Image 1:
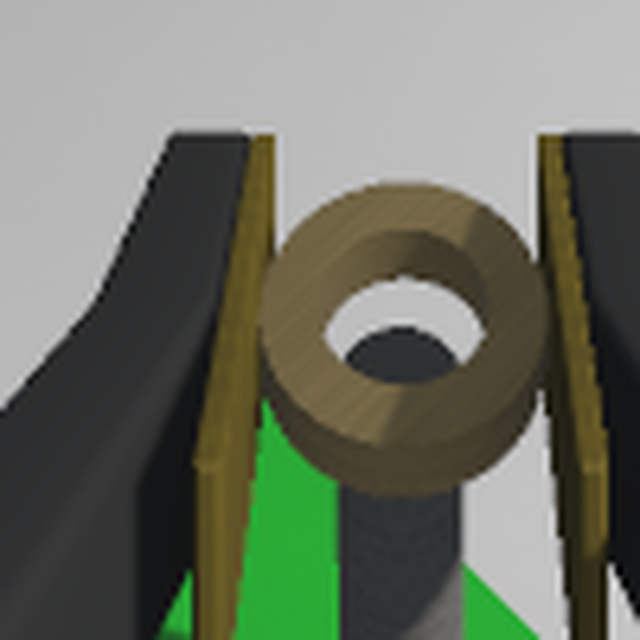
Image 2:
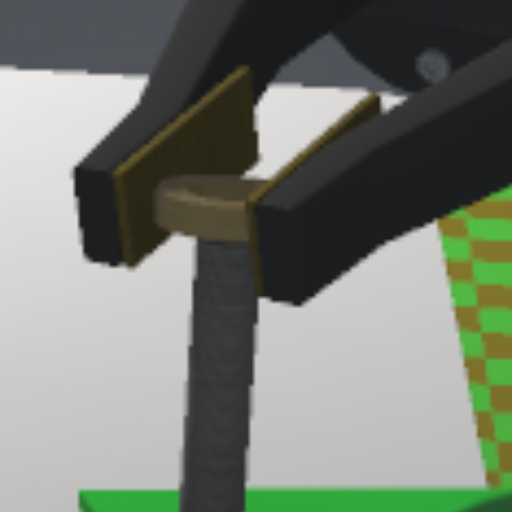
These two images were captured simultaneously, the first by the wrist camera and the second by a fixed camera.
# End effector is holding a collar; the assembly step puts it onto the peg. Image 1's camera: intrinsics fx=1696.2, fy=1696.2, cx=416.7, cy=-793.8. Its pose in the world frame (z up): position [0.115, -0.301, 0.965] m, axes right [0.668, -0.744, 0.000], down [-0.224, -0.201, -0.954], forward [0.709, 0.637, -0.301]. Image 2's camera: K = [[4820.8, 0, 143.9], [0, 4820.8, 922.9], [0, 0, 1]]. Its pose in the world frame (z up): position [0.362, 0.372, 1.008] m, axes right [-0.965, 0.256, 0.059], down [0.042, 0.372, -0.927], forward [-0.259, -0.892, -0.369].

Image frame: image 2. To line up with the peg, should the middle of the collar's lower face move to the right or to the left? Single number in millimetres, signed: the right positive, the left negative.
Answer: 0.6
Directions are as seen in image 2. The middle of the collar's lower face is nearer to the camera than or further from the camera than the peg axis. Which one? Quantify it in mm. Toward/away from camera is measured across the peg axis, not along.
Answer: nearer, 0.5 mm
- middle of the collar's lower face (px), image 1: [404, 355]
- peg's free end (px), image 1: [400, 387]
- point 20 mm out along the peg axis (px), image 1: [399, 158]
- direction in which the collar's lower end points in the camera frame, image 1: [0.00, 0.95, 0.30]
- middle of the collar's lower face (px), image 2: [225, 225]
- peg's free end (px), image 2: [229, 239]
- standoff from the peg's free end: 2.0 mm
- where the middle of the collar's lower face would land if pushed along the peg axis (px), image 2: [224, 239]
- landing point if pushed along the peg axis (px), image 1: [404, 377]
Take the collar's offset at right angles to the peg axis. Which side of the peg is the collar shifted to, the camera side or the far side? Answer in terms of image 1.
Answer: The far side, 0.8 mm.
